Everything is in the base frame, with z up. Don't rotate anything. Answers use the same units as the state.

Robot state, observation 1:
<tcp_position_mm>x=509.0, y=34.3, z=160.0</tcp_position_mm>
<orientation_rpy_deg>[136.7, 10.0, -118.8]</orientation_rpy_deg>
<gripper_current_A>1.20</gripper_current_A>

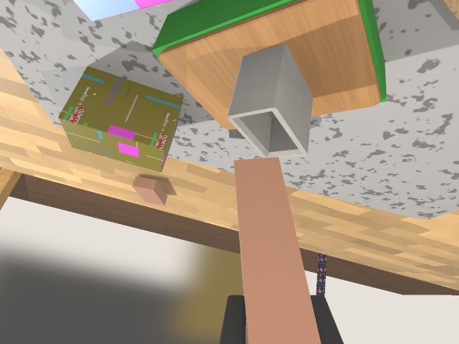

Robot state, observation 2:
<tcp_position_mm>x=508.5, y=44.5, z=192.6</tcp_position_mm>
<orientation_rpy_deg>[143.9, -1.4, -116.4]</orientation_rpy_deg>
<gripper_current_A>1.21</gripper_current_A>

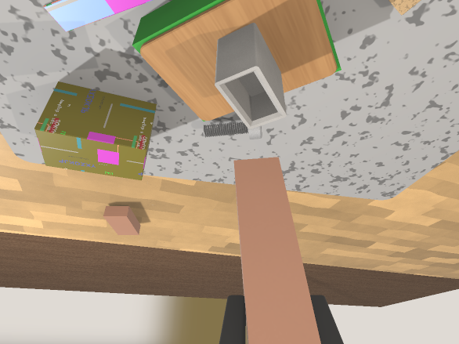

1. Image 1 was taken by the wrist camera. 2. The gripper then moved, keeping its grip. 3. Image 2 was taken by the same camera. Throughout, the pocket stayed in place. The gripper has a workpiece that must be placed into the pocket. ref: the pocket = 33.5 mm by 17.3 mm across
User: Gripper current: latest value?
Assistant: 1.21 A
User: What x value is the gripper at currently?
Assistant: 508.5
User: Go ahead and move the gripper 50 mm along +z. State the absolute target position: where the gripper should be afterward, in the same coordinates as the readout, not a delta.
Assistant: x=508.5, y=44.5, z=242.6
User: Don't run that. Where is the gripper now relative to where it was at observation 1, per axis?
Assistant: x=-0.5, y=10.2, z=32.6
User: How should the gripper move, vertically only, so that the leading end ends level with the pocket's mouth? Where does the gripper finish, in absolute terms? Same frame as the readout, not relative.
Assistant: x=508.5, y=44.5, z=129.5
